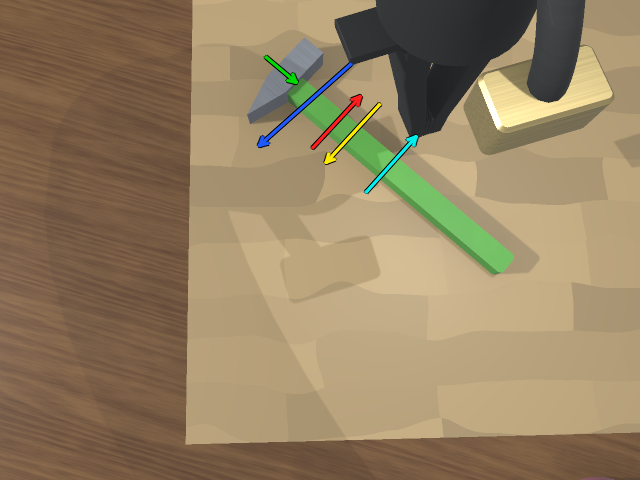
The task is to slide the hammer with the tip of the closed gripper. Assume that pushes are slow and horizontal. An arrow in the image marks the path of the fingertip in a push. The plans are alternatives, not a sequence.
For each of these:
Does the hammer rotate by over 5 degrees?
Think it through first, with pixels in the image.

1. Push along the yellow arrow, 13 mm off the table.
Center of mass: (304, 93)
Path: (379, 104) to (326, 162)
Looking along the push, its line passes 54 mm left of the center of mass.
Pushing on the left turns it clockwise.
Answer: Yes

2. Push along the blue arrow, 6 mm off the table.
Center of mass: (304, 93)
Path: (351, 64) to (259, 145)
Looking along the push, its line passes 6 mm left of the center of mass.
Pushing on the left turns it clockwise.
Answer: Yes
